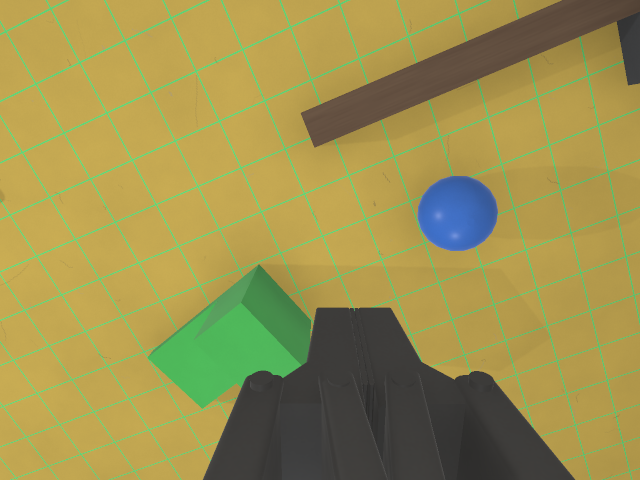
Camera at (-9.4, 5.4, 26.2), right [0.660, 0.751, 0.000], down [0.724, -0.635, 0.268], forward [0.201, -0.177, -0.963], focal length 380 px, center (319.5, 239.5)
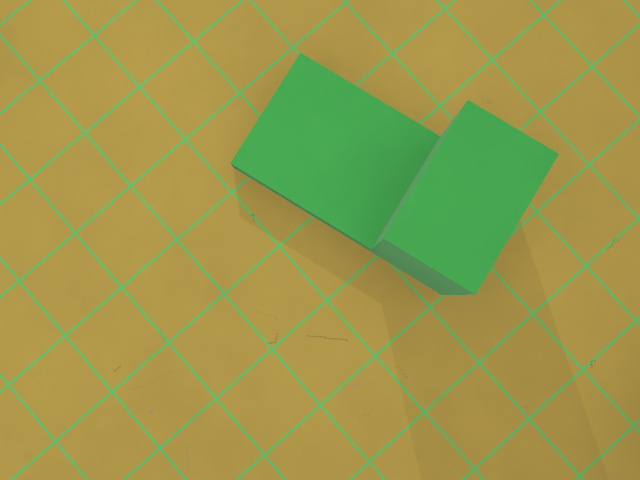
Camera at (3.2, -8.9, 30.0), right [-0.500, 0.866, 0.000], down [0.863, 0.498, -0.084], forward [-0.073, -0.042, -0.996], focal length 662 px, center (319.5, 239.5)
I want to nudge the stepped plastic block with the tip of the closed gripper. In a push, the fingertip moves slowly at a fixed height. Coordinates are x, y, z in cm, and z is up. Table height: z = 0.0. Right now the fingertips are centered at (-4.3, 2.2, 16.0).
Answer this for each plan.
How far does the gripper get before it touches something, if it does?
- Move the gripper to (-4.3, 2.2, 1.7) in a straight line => All the way
